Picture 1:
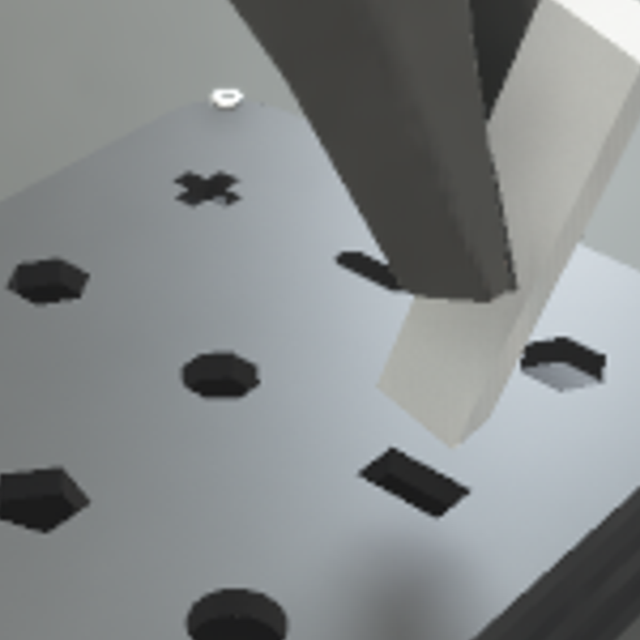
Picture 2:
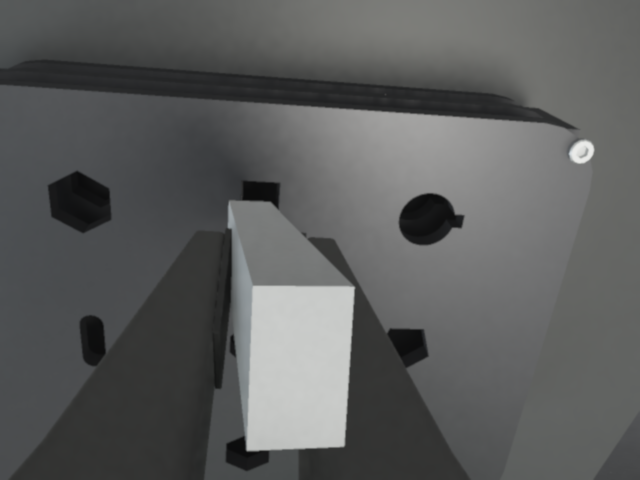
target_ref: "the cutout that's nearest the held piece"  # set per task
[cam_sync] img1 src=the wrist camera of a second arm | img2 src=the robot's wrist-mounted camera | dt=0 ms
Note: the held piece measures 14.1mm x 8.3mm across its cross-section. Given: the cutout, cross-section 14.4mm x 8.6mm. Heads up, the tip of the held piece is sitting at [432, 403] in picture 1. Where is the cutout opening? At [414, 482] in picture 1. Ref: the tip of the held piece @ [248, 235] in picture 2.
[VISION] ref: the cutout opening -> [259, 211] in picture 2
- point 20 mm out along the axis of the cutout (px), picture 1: [427, 370]
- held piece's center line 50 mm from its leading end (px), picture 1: [548, 153]
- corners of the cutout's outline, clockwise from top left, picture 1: [355, 474], [391, 446], [472, 490], [437, 519]
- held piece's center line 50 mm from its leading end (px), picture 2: [272, 298]
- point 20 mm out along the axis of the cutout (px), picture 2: [258, 251]
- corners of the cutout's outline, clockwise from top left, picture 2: [241, 180], [280, 182], [276, 241], [239, 239]
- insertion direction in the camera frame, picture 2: [-0.08, -0.43, 0.90]
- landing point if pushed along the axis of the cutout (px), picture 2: [249, 211]
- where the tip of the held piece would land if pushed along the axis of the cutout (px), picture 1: [423, 475]
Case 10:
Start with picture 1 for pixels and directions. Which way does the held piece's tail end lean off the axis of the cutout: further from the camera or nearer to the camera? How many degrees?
nearer, 12°
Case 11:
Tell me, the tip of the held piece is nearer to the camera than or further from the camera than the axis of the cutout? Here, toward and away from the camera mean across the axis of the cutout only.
further
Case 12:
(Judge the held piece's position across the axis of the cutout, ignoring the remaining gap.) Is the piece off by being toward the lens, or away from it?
Away from the lens, 1.8 mm.
